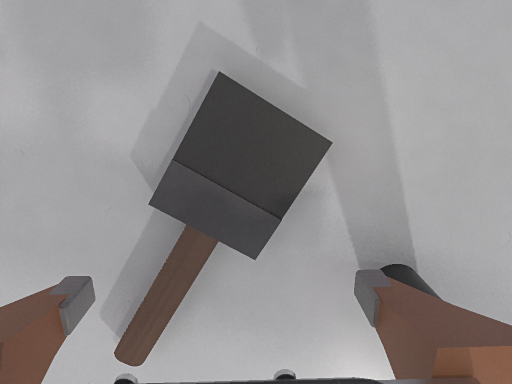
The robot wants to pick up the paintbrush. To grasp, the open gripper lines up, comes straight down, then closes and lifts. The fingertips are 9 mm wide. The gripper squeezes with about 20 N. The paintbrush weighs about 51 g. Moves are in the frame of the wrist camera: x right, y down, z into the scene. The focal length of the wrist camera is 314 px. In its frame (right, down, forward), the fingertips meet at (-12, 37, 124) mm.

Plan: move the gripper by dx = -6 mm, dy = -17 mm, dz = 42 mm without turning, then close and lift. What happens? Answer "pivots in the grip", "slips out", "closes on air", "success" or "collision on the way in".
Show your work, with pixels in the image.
Open fingertips: (123, 231) and (317, 227)
Their height above the table: 6 mm
Way in: clear.
The fingers overlap it by 7 mm from their tips.
Width at the pads: 51 mm
Once gripped, the pads press on it about 20° from head-on.
Weight: about 51 g
Center of mass: (211, 216), 10 mm horizontally from the middle of where it's gripped
The pads can hold that.
Answer: success
